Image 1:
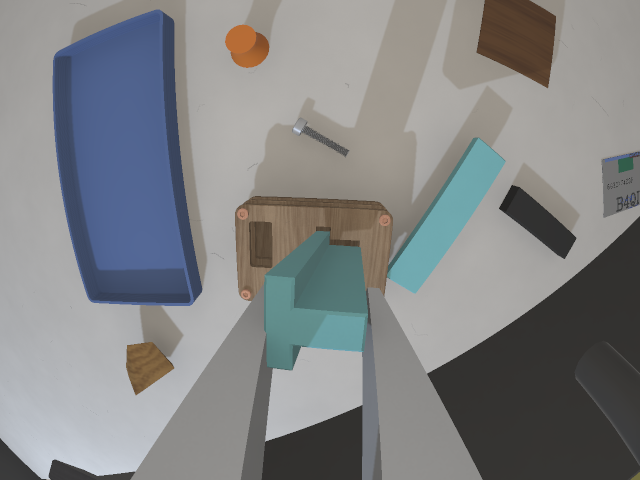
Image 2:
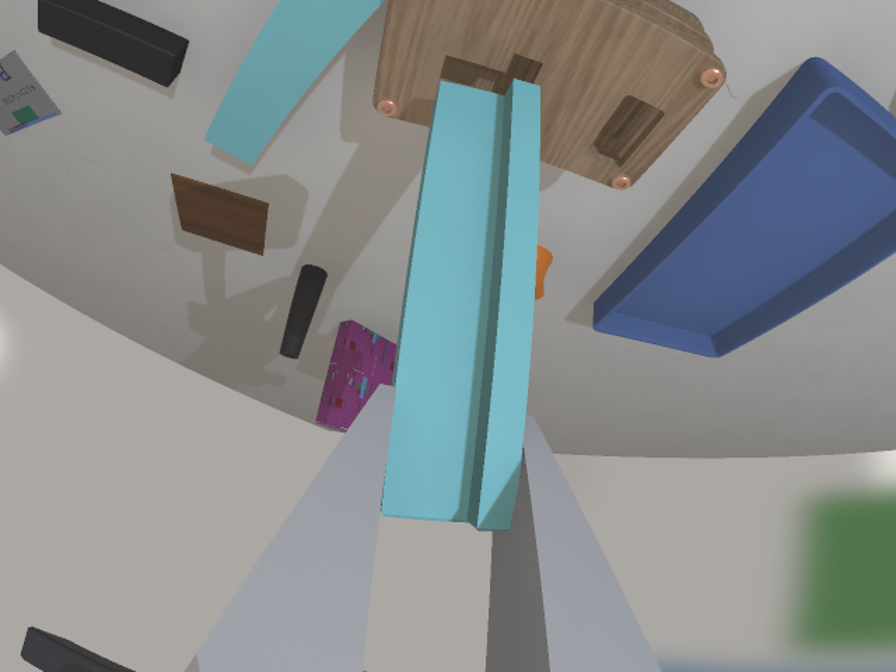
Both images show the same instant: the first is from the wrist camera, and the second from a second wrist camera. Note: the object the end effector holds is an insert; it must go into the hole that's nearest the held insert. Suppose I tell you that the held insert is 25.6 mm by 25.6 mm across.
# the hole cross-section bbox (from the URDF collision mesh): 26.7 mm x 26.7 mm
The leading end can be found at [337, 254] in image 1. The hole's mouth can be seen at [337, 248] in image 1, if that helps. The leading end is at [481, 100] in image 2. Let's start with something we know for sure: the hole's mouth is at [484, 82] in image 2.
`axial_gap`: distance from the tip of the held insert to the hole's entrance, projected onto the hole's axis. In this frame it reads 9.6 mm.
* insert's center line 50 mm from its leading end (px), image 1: [331, 274]
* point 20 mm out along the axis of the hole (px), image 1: [338, 260]
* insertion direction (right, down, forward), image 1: [0.03, -0.29, 0.96]
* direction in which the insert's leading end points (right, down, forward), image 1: [0.11, -0.13, 0.99]
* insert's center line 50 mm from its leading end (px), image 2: [465, 259]
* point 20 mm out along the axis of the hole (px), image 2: [477, 123]
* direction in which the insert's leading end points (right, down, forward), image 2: [0.11, -0.97, 0.20]
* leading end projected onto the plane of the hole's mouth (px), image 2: [484, 82]
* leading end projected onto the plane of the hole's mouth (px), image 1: [337, 248]
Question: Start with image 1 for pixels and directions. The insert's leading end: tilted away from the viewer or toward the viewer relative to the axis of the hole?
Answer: away
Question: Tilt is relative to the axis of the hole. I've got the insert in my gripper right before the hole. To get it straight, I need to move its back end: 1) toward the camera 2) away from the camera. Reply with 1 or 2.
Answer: 2
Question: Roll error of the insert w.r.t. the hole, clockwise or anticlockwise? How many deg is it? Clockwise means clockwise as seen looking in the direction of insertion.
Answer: 0°
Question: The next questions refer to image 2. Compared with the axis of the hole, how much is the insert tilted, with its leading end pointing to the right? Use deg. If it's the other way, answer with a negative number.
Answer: -4
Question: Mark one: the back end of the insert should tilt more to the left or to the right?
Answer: left
